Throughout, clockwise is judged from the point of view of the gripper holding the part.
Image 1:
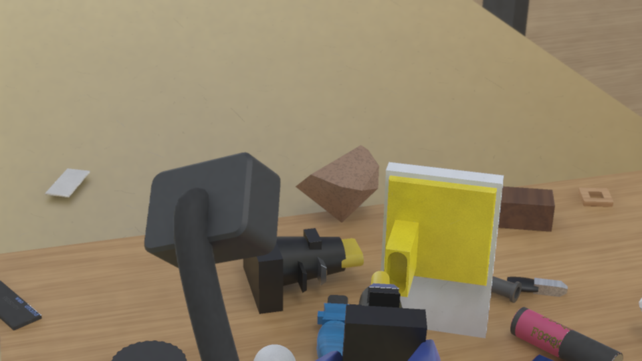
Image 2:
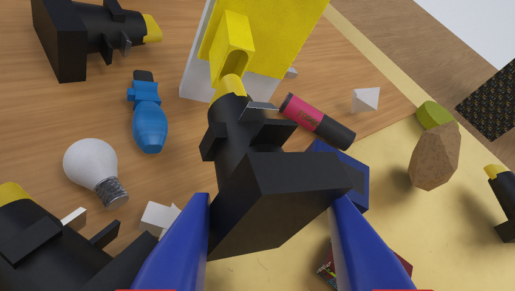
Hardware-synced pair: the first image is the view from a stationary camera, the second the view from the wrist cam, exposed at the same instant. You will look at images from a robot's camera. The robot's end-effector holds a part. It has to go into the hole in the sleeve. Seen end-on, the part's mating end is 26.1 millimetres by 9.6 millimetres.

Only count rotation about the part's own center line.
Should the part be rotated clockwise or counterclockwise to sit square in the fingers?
counterclockwise
